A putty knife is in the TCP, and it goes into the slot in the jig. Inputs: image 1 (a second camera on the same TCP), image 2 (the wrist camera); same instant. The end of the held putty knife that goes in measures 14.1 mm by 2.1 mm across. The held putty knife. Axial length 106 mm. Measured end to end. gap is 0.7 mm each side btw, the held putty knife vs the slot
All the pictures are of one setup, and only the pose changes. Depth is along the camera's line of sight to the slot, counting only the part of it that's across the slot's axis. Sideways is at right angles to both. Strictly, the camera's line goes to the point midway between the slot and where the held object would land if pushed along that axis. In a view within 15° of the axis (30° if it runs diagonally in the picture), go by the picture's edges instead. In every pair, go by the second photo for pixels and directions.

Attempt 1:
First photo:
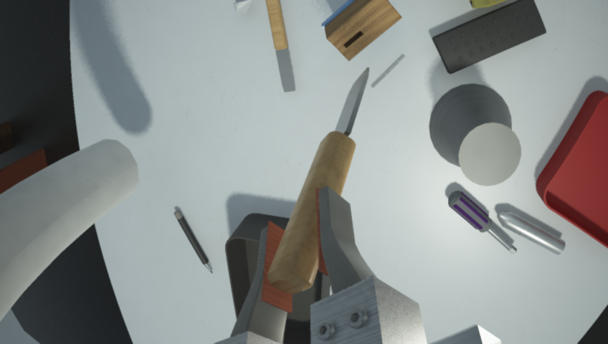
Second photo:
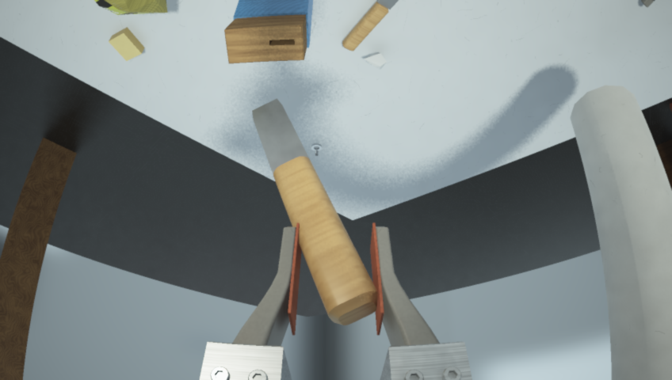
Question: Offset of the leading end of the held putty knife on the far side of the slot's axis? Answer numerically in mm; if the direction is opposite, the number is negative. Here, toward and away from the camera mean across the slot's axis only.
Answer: 6
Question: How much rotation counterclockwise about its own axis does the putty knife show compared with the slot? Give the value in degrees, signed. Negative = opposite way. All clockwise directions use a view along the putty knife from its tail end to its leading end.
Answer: 17
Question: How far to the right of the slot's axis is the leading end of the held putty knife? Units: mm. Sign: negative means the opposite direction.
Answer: 4
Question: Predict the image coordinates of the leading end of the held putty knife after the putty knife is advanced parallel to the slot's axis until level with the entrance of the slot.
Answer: (283, 53)

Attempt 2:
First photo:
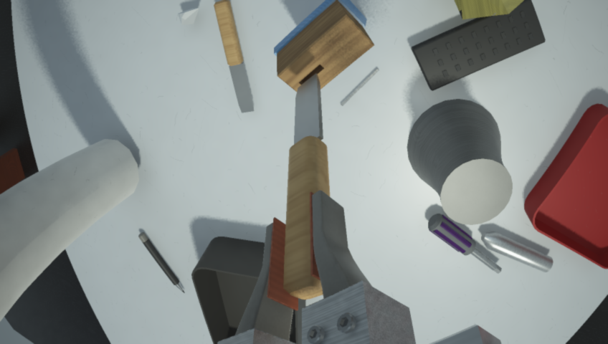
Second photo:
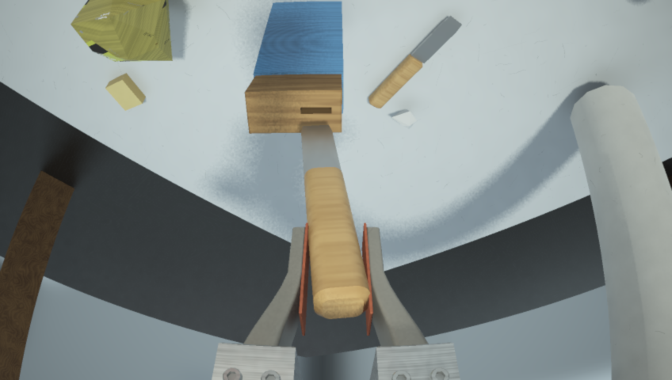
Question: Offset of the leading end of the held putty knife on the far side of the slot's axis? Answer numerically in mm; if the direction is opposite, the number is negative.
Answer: 4
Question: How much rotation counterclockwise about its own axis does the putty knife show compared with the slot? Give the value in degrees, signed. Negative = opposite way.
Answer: 0
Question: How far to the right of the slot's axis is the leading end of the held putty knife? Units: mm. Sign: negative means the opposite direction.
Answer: 1
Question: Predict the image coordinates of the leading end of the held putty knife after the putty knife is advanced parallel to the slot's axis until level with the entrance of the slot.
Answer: (316, 117)

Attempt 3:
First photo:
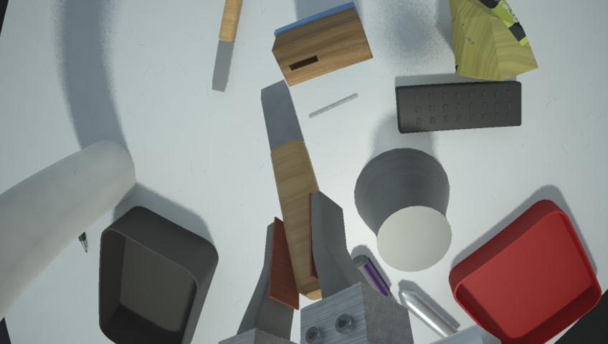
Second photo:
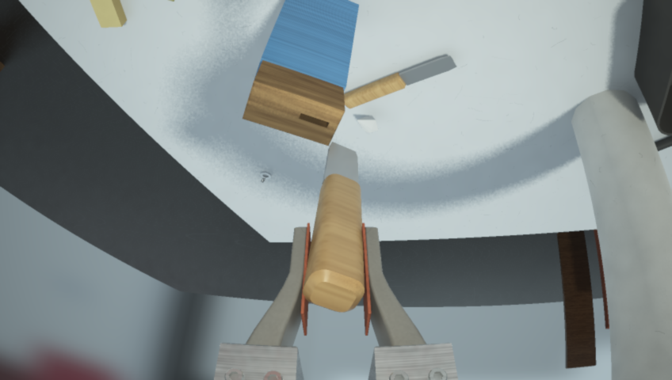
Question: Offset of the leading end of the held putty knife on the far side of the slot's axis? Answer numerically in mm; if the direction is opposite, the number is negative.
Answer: 6
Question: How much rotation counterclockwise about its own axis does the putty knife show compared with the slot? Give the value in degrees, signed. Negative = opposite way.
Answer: -1
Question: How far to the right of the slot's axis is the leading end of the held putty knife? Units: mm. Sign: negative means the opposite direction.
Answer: 15
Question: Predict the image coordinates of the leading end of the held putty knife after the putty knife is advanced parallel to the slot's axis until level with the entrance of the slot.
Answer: (342, 130)

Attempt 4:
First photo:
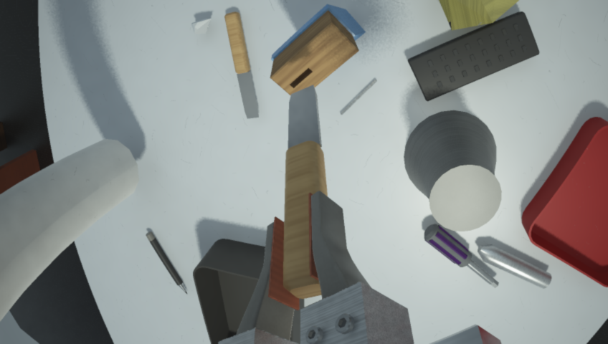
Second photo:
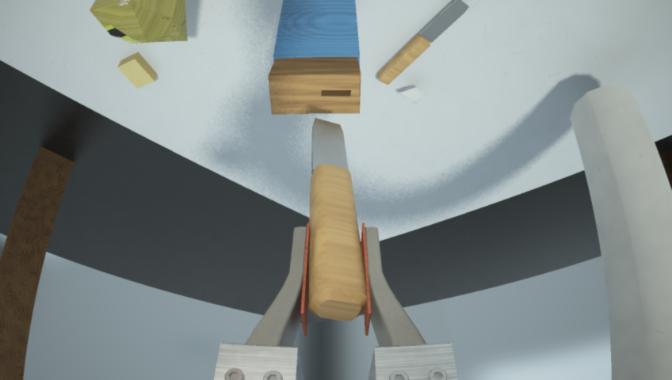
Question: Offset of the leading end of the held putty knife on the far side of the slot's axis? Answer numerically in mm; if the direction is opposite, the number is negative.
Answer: 3
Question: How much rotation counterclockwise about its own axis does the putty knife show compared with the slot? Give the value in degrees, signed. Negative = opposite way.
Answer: -18
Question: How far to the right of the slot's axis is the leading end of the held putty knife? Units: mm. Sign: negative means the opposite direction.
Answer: -4
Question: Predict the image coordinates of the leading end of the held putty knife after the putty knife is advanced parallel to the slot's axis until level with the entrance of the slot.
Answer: (327, 98)

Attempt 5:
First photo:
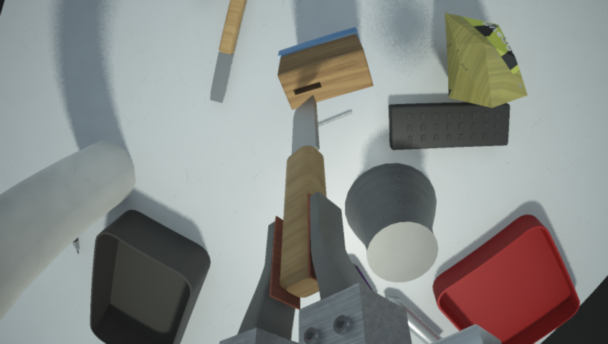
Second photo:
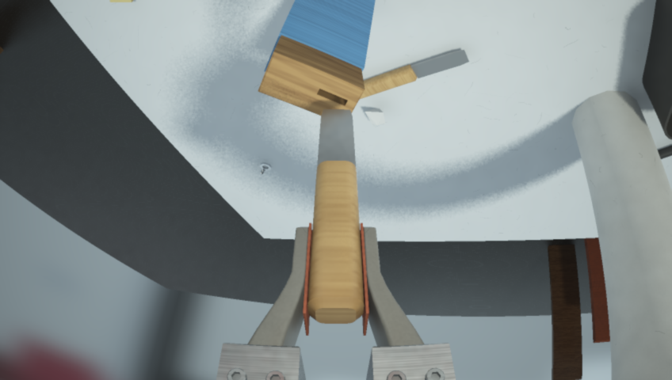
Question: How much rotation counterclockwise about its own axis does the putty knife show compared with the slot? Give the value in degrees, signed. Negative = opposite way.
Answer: 25
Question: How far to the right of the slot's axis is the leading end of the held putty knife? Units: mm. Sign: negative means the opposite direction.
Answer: 2
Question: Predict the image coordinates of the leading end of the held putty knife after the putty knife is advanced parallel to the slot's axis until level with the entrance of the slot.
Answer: (336, 97)
